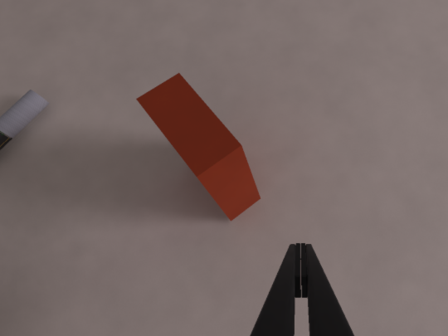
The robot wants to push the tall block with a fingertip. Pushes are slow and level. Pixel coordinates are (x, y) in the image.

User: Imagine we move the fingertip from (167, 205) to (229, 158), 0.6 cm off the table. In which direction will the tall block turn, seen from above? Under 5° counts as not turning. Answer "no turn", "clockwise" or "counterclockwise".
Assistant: clockwise
